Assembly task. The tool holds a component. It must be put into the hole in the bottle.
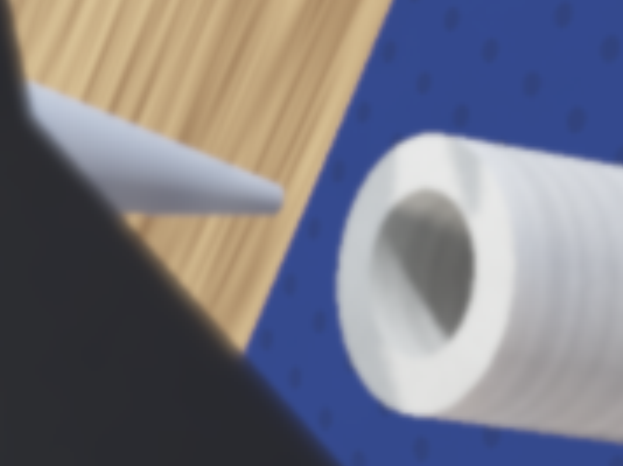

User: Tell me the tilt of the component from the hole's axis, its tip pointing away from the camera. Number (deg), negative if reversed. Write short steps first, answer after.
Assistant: If it were straight, the component would be seen about 59° from end-on
It's seen about 56° from end-on
Its tail end leans 59 - 56 = 3° towards the camera, so its tip points away from the camera
Answer: 3

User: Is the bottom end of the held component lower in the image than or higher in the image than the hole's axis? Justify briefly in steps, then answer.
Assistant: Tip at (274, 200), hole at (419, 272)
Gap along the axis ≈ 11.3 mm
Pushed straight in, it lands at (445, 228)
Its miss has a component of 47.8 px up in the image
Scale that way ≈ 17.12 px/mm
Offset = 47.8 / 17.12 = 2.8 mm
Answer: Higher

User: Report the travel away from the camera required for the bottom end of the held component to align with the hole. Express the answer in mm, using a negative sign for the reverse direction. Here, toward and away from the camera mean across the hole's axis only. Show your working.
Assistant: Tip at (274, 200), hole at (419, 272)
Gap along the axis ≈ 11.3 mm
Pushed straight in, it lands at (445, 228)
Its miss has a component of 20.5 px towards the camera
Scale that way ≈ 10.76 px/mm
Offset = 20.5 / 10.76 = 1.9 mm
Answer: 1.9
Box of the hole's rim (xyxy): [368, 187, 475, 359]
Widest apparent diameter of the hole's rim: 171 px
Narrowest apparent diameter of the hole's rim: 106 px
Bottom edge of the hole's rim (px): (409, 358)
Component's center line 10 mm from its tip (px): (120, 168)
